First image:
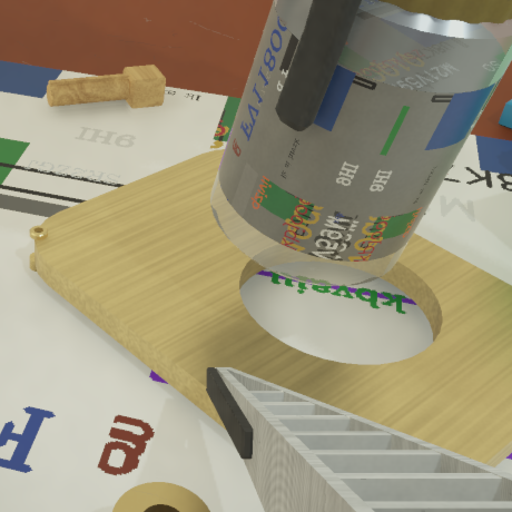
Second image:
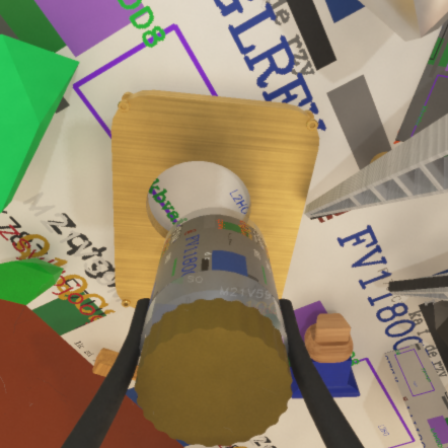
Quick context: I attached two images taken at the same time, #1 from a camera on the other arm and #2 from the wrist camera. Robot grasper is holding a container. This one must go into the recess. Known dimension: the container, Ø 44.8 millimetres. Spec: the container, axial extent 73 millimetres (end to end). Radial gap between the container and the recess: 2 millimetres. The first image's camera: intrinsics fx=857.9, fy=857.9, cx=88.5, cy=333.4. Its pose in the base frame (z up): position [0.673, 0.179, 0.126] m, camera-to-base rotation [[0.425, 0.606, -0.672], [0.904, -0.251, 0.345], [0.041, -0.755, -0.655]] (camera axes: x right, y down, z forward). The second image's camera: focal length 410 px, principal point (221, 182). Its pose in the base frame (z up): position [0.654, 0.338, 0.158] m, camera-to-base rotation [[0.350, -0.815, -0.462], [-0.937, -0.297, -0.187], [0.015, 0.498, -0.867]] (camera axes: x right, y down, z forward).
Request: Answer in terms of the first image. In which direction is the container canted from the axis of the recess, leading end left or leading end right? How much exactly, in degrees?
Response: left, 8°
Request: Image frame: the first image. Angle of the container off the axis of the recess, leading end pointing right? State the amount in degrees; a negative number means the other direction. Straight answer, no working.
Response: -8
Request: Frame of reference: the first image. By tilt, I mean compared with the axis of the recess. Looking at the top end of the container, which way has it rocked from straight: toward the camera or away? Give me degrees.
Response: Toward the camera, 4°
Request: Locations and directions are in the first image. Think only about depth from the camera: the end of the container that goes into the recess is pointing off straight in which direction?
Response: Away from the camera
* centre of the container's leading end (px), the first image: (302, 223)
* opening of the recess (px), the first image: (339, 296)
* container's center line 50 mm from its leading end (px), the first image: (392, 21)
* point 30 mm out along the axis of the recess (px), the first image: (370, 190)
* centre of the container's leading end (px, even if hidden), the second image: (215, 252)
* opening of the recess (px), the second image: (198, 207)
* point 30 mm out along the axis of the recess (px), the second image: (196, 249)
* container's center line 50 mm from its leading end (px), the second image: (214, 331)
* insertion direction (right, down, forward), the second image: [-0.02, -0.50, 0.87]
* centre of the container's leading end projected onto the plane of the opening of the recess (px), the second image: (214, 225)
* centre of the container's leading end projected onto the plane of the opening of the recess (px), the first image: (286, 290)
